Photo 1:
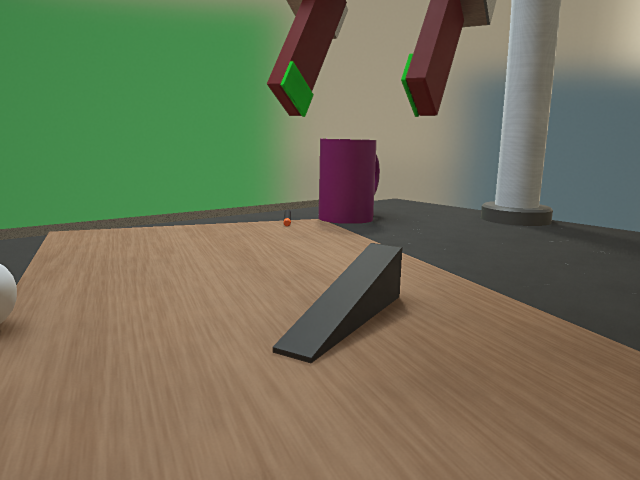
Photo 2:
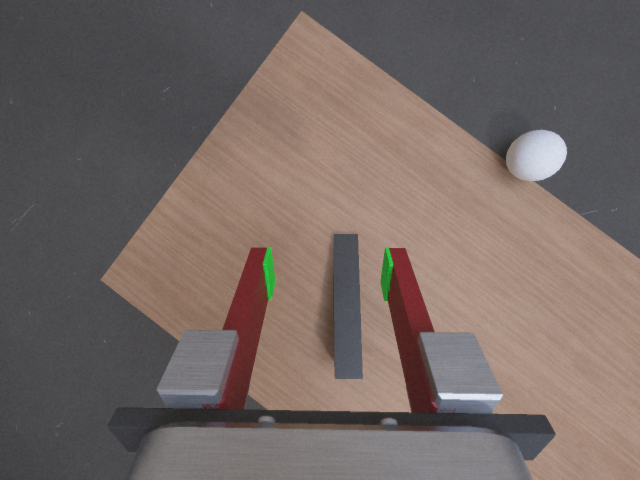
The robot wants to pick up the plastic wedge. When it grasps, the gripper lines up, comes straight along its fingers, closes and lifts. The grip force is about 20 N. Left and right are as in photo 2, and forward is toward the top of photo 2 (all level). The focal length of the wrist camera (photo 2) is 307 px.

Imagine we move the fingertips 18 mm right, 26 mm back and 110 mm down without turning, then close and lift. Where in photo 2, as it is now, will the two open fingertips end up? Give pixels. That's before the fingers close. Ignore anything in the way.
(315, 285) and (380, 285)

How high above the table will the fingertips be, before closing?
11 mm

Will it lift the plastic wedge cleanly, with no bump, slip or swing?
Yes.

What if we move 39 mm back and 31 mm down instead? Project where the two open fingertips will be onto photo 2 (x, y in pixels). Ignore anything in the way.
(282, 323) and (373, 324)

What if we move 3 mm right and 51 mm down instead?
(291, 259) and (374, 259)

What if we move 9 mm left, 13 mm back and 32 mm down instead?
(267, 281) and (358, 282)

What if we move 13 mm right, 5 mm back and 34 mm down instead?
(303, 269) and (393, 269)

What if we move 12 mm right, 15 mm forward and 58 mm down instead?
(303, 238) and (384, 238)

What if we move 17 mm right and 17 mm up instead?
(302, 267) and (424, 268)

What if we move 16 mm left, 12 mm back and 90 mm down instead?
(273, 270) and (342, 271)

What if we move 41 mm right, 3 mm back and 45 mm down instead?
(346, 264) and (431, 265)
